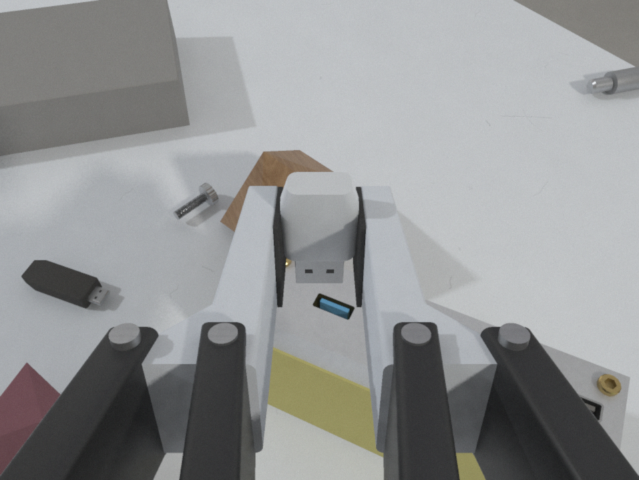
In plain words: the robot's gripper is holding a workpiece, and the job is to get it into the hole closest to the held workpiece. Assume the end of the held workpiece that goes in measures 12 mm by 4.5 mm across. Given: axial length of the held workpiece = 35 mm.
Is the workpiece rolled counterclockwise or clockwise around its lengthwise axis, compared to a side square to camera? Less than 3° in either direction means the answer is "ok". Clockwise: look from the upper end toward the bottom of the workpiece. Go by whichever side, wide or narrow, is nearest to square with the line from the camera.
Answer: ok

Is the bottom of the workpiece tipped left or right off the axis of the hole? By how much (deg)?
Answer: 0°

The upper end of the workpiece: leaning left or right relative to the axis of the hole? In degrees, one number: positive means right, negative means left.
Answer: 0

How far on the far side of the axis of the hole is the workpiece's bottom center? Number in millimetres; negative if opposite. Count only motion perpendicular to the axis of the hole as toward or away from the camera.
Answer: -10.4

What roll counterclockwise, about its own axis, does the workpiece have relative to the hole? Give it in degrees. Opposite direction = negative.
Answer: +25

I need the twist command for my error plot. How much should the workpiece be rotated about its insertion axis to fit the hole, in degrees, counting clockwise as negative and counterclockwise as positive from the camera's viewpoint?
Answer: -25°

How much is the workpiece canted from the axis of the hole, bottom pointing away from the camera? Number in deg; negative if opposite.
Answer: 0

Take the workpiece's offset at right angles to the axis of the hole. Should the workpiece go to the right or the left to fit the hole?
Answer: It should go to the right.

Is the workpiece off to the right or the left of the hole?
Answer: It's off to the left.

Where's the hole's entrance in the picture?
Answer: [333, 306]

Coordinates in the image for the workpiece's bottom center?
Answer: [319, 276]

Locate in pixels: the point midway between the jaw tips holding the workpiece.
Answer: [319, 225]

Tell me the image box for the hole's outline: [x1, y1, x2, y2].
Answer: [311, 292, 355, 320]

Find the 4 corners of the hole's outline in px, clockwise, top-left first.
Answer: [318, 292], [355, 307], [348, 320], [311, 305]

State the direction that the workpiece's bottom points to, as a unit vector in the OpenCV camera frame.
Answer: [0.00, 0.60, 0.80]

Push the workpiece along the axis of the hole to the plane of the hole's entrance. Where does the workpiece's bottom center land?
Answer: [319, 335]
